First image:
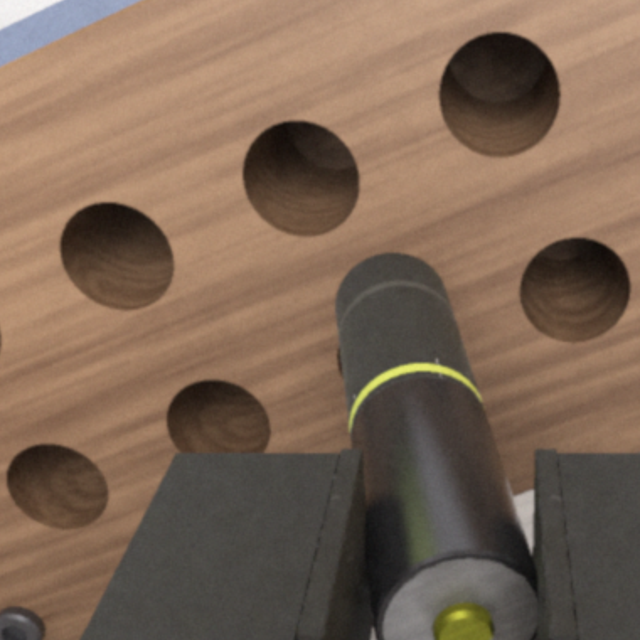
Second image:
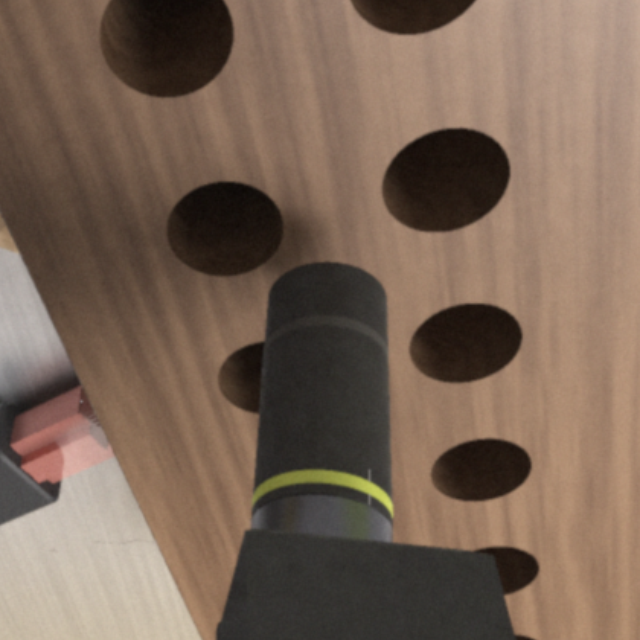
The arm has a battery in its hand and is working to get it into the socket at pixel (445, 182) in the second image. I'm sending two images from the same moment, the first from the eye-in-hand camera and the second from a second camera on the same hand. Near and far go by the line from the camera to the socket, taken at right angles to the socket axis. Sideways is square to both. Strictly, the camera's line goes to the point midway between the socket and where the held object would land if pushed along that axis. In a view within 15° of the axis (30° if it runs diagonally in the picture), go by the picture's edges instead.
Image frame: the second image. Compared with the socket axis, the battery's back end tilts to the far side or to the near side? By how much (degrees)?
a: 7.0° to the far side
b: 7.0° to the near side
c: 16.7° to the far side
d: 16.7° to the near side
a
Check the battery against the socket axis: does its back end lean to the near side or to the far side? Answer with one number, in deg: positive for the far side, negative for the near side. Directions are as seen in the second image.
+7.0
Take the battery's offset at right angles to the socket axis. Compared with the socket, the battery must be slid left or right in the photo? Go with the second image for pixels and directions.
Right
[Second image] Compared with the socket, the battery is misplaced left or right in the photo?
Left
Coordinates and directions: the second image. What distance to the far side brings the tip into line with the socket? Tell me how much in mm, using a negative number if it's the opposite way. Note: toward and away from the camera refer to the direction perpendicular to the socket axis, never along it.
-3.9
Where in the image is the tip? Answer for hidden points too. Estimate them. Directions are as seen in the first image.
[391, 303]
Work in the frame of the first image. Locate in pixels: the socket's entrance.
[301, 180]
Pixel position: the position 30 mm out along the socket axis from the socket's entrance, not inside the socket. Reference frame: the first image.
[237, 294]
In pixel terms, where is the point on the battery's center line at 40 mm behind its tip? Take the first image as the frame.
[452, 579]
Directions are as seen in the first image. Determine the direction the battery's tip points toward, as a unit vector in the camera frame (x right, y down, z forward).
[-0.17, -0.56, 0.81]
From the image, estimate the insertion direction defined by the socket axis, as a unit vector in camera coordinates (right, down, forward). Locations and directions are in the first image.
[0.00, -0.50, 0.87]
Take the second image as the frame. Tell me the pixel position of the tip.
[326, 298]
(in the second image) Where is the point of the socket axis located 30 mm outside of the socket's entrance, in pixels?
[528, 427]
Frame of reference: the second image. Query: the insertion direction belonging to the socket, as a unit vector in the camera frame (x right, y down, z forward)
[0.07, -0.66, 0.75]
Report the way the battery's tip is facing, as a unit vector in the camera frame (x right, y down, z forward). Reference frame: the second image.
[0.16, -0.76, 0.62]
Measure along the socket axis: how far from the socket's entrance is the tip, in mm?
7.5 mm
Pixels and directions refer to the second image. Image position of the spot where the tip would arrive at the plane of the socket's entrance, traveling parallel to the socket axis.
[319, 249]
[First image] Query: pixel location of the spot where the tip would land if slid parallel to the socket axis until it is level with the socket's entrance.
[397, 275]
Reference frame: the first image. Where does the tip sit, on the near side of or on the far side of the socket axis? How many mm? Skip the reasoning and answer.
Far side, 5.5 mm
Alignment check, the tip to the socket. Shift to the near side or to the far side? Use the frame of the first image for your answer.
Near side
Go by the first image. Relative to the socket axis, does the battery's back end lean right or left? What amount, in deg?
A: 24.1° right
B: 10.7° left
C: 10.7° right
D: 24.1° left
C
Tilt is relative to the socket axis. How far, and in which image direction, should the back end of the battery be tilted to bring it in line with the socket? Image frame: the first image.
10.7° to the left
